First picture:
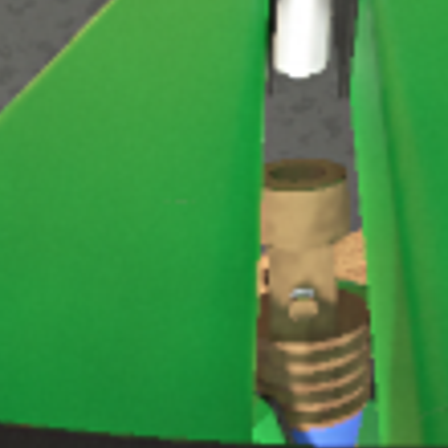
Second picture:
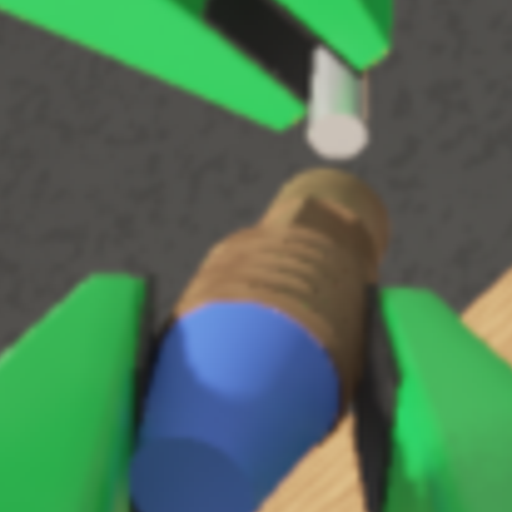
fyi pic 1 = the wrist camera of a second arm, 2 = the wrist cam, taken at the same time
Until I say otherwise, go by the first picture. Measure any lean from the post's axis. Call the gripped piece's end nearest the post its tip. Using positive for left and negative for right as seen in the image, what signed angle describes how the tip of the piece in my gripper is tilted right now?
7°
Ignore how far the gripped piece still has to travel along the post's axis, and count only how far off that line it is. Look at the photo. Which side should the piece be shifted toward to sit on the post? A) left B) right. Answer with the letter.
A
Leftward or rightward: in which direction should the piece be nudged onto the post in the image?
Leftward
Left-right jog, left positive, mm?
1 mm
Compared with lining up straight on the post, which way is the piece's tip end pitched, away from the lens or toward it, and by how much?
Away from the lens, 20°
